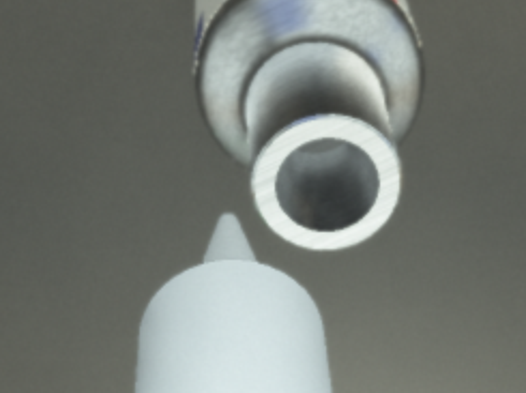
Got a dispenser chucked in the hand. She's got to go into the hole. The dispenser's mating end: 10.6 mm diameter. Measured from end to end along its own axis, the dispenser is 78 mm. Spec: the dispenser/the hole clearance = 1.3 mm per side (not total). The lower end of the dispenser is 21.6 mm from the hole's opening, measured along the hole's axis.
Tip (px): (228, 221)
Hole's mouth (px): (327, 185)
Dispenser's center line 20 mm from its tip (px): (231, 316)
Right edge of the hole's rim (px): (379, 180)
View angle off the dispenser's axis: 28°
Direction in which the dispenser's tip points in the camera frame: [-0.08, -0.52, 0.85]
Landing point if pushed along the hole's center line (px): (225, 139)
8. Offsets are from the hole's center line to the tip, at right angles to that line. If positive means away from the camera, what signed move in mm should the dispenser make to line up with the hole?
+7.6 mm
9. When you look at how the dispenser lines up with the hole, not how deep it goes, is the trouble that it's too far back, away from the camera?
No
